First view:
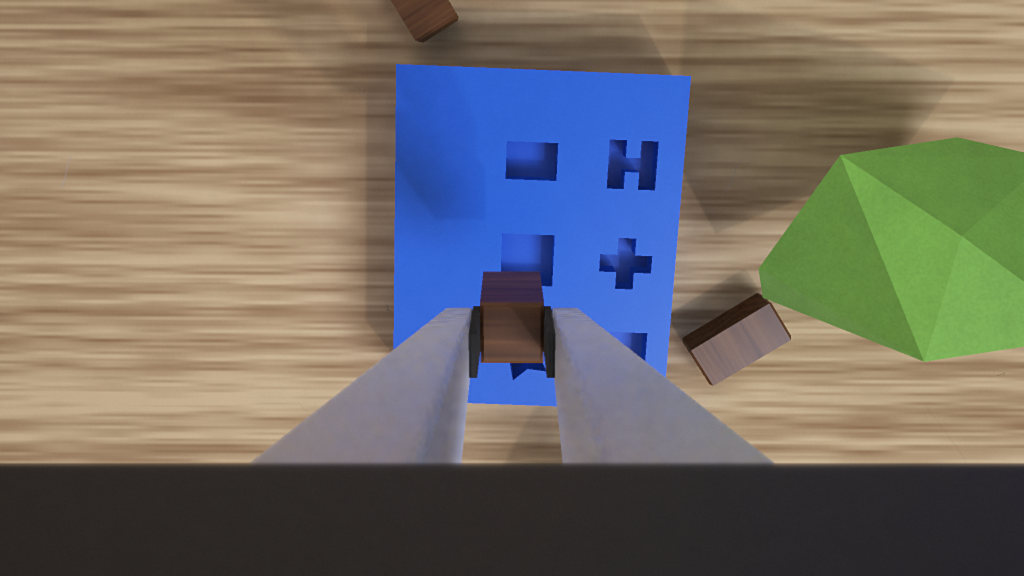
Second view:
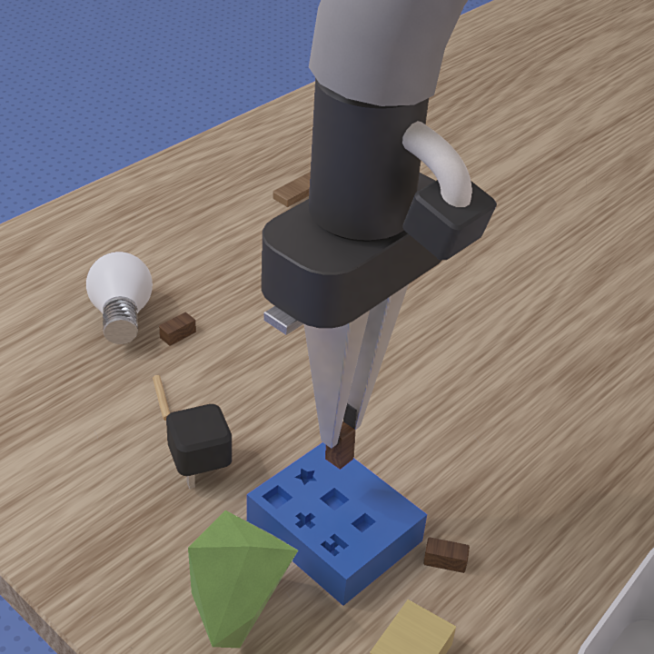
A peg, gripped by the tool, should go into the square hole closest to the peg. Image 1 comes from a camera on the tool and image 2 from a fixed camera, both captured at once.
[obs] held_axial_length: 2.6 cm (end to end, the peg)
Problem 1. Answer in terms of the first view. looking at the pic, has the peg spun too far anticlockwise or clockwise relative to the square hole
anticlockwise
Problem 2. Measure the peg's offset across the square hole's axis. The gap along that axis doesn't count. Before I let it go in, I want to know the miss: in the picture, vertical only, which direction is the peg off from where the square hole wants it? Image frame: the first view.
Down
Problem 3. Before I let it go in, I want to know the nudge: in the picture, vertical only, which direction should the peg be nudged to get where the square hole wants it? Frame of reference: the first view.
Up
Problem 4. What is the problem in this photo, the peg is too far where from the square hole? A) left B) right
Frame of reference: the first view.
A
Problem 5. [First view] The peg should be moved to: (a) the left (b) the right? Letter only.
b
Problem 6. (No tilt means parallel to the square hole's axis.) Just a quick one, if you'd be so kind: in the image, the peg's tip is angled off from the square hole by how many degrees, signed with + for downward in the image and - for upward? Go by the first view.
-2°
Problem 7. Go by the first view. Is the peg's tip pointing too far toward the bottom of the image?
No
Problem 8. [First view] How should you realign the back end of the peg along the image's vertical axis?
Tilt it up
